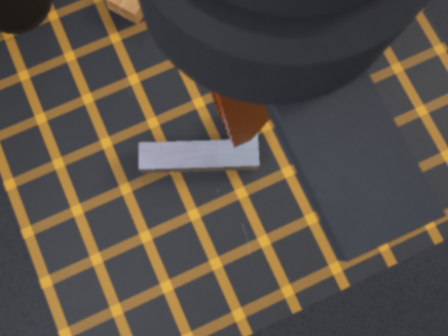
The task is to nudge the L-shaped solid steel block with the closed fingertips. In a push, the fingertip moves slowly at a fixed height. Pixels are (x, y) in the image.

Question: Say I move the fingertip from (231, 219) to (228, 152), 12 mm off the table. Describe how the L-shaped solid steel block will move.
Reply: It slides, and turns counterclockwise by about 25° (seen from above).
